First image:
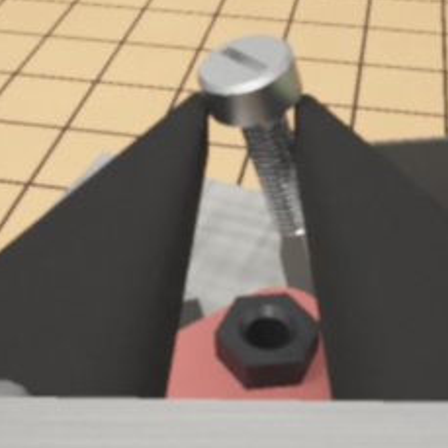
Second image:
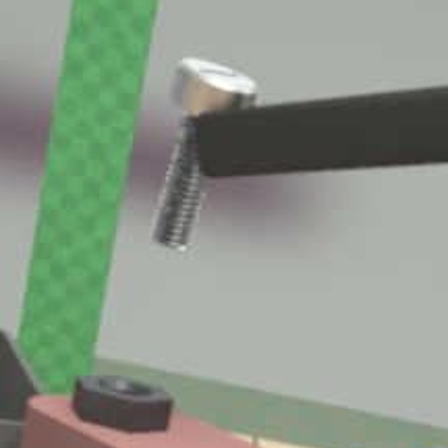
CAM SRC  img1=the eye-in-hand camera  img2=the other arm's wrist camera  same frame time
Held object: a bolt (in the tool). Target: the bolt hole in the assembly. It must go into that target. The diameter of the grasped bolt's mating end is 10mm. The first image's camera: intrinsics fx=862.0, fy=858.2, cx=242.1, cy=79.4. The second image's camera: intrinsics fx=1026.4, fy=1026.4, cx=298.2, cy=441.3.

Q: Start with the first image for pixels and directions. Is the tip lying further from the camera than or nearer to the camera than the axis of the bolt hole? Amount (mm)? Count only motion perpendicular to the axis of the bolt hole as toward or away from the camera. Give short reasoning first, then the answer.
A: The first image: tip at [295, 220], bolt hole at [267, 327]
The second image: tip at [169, 242], bolt hole at [125, 387]
Let g be the gap along the axis, d the offset away from the first image's camera, and s the offset to the right in the first image
s ≈ 5.5 mm
In the first image it looks 22.3 mm out along the axis: 0.69 g + 0.72 d - 0.01 s = 22.3
In the second image it looks 37.5 mm out along the axis: 0.98 g - 0.02 d + 0.22 s = 37.5
Solving: g = 36.9 mm, d = -4.4 mm
Answer: Nearer, 4.4 mm
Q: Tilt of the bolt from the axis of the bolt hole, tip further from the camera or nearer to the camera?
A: Further
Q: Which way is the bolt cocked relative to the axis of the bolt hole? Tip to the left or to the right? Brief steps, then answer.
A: Tip at [295, 220]
30 mm back along its center line: [259, 110]
If it were straight, that would be at [300, 101]
The difference has a component of 40.7 px to the left
At about 5.11 px/mm, that's 40.7 / 5.11 = 8.0 mm
Its tail end leans asin(8.0 / 30) = 15° that way, so its tip points to the right
Answer: Right
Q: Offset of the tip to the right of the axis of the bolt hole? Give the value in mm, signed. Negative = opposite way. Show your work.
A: Tip at [295, 220], bolt hole at [267, 327]
Gap along the axis ≈ 37.1 mm
Pushed straight in, it lands at [290, 342]
Its miss has a component of 23.3 px to the right
Scale that way ≈ 4.21 px/mm
Offset = 23.3 / 4.21 = 5.5 mm
Answer: 5.5
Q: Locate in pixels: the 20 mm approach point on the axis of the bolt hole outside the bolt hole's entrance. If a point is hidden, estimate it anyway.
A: [269, 264]
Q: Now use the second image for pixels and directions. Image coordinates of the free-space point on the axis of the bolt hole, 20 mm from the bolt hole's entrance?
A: [139, 309]
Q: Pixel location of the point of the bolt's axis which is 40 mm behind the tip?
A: [216, 83]
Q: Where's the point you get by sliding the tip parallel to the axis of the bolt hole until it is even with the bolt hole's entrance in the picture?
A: [141, 385]
